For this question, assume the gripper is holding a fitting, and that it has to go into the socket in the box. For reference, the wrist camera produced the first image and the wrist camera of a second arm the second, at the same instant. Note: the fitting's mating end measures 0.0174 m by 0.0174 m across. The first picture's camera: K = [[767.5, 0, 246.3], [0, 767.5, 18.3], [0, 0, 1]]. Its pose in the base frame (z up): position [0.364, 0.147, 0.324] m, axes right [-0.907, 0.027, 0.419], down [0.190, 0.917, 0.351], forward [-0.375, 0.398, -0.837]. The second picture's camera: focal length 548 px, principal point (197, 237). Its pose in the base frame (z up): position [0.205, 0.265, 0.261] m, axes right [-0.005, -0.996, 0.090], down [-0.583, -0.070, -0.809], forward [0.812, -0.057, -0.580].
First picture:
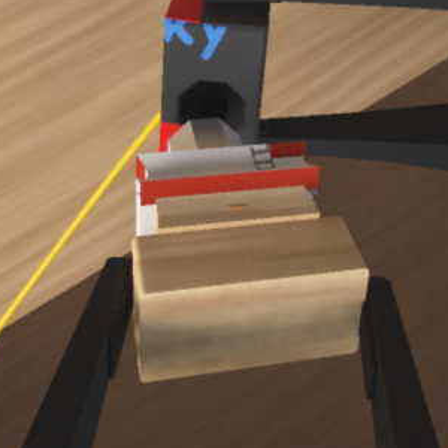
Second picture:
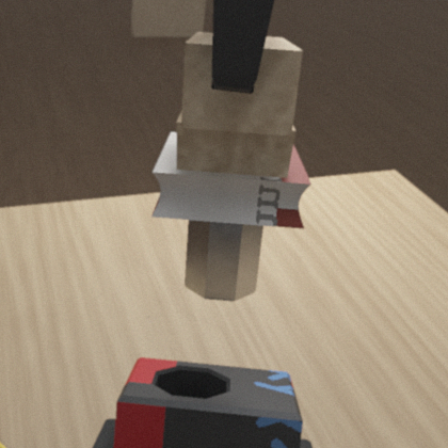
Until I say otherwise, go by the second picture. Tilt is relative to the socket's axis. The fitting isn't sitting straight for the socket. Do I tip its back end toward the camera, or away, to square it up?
Away
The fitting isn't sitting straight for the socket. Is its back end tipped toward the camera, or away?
Toward
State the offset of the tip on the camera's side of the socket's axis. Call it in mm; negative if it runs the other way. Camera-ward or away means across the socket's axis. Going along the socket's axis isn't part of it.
0
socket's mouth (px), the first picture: (211, 111)
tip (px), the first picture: (202, 147)
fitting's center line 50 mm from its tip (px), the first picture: (246, 295)
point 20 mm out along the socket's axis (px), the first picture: (204, 151)
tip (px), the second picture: (220, 283)
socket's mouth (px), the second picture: (191, 380)
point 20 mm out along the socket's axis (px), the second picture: (198, 305)
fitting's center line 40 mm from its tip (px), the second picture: (234, 123)
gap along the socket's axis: 26 mm
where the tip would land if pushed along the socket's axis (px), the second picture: (211, 382)
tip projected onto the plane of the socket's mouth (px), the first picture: (212, 96)
